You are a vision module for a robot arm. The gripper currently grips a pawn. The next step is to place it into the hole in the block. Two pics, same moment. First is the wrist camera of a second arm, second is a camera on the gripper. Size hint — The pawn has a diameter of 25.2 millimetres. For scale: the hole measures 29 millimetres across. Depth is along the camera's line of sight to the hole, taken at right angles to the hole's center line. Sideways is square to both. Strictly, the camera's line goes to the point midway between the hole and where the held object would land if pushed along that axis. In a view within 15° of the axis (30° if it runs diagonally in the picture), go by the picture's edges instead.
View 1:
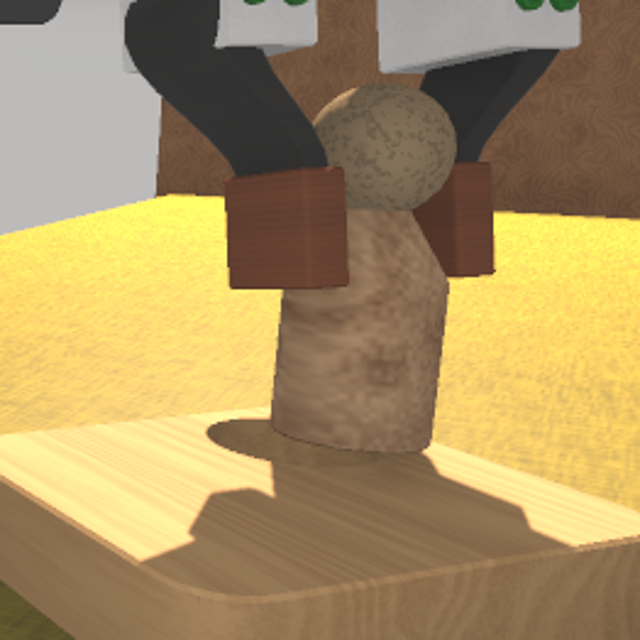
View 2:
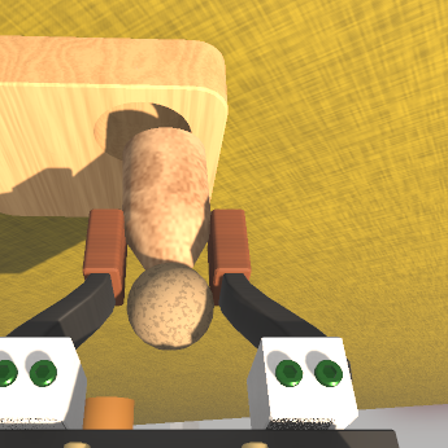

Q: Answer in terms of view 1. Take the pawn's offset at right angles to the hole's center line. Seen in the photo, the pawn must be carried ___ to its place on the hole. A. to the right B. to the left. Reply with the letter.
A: B
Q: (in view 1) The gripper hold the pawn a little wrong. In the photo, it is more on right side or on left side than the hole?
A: Right side
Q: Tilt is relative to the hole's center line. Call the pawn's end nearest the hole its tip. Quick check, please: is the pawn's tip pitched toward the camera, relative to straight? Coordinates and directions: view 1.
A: Yes
